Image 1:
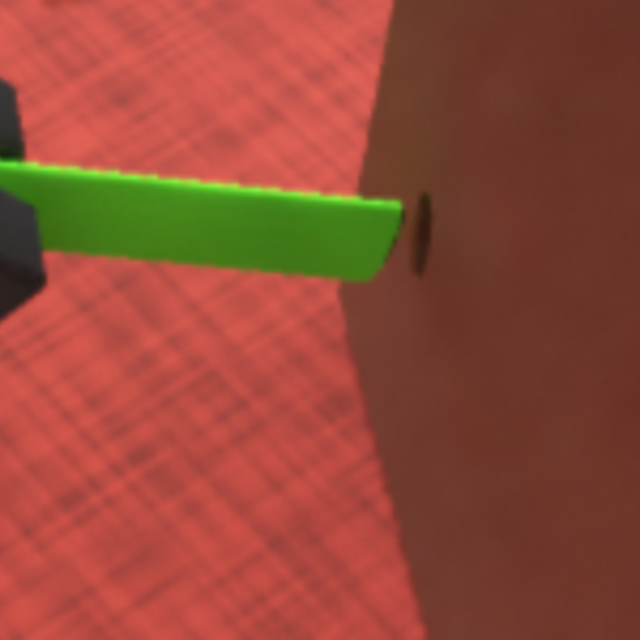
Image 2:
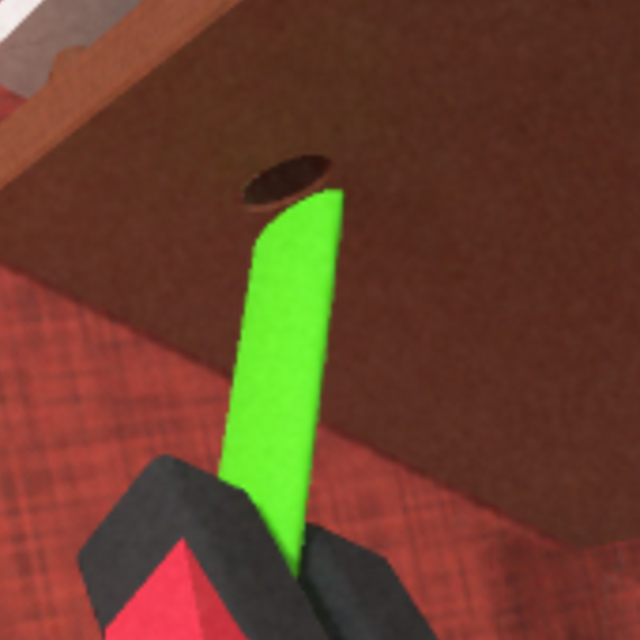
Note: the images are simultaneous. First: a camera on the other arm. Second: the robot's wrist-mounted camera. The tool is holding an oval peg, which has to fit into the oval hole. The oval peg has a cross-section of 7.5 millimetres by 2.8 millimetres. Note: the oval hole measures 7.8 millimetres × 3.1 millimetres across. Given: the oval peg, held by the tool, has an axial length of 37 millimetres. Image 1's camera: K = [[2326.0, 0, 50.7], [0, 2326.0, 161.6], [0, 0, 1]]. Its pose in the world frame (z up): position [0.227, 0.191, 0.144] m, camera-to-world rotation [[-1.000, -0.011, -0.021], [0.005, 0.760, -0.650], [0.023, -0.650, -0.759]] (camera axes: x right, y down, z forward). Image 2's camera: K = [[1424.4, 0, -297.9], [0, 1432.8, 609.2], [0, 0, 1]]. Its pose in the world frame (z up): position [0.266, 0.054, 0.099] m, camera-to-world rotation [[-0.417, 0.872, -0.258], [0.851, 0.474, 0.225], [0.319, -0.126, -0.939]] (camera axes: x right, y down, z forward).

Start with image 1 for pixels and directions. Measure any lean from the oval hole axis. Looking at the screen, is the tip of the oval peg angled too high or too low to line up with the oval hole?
Too low
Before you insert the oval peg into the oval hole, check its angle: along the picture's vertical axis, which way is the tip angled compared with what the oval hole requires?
Down
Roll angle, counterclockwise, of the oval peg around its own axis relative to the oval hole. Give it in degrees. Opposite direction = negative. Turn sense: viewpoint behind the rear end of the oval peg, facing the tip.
0
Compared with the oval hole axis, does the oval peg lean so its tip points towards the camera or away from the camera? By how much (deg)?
8° away
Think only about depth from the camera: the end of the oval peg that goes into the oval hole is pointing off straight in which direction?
Away from the camera
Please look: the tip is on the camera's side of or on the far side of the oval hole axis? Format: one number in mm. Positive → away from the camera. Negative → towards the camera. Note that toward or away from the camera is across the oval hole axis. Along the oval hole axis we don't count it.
-1.5
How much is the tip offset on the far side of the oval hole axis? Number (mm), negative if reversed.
-1.5
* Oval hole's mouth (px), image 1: x=420, y=237
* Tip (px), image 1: x=388, y=244
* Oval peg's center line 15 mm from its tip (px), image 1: x=167, y=221
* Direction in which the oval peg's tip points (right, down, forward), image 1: [0.97, 0.10, 0.22]
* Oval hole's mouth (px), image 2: x=283, y=184
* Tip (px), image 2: x=299, y=218
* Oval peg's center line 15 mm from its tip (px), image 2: x=273, y=397
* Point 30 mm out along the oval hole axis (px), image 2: x=181, y=597
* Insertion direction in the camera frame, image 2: [0.31, -0.92, 0.23]
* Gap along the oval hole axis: 2.6 mm
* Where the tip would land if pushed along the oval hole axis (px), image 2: x=307, y=185
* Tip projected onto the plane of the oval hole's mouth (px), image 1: x=426, y=240
